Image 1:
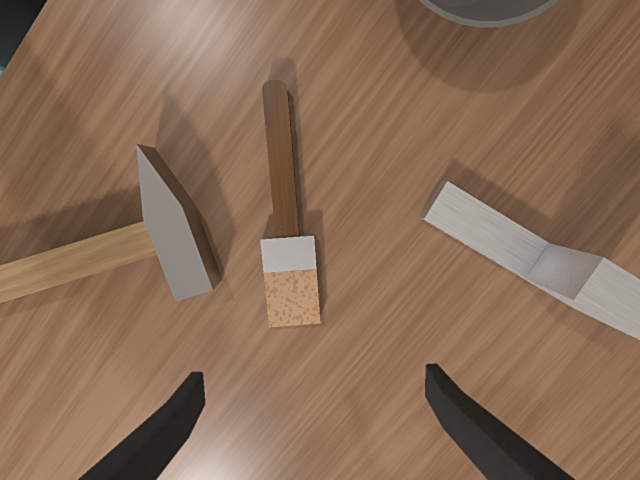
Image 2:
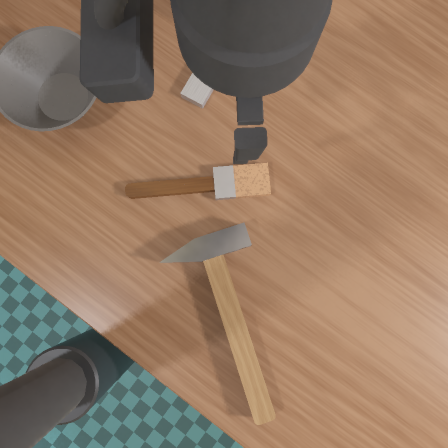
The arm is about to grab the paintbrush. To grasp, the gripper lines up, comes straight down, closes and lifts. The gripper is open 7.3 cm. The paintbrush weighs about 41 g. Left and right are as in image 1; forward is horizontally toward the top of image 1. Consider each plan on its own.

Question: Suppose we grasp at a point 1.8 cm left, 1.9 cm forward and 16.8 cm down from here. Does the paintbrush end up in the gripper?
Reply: Yes.

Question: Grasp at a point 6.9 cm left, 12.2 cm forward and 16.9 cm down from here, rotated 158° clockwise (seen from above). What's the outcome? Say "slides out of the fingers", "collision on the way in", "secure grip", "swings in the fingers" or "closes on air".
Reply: collision on the way in

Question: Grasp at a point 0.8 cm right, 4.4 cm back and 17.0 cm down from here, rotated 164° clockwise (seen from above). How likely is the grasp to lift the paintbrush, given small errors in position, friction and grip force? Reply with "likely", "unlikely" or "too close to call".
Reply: unlikely
